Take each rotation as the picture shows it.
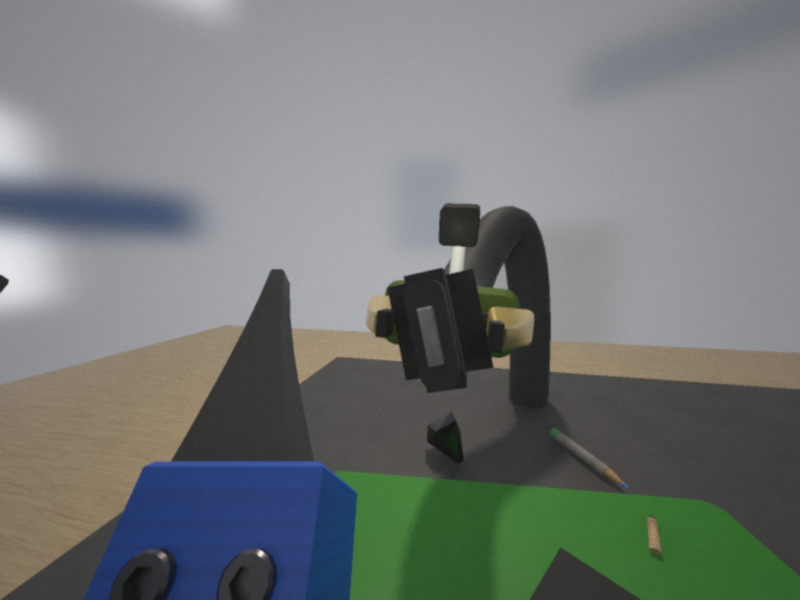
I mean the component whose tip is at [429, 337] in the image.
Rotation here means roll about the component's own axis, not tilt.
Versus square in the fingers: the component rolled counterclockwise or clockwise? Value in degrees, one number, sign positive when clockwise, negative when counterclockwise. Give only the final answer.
-17
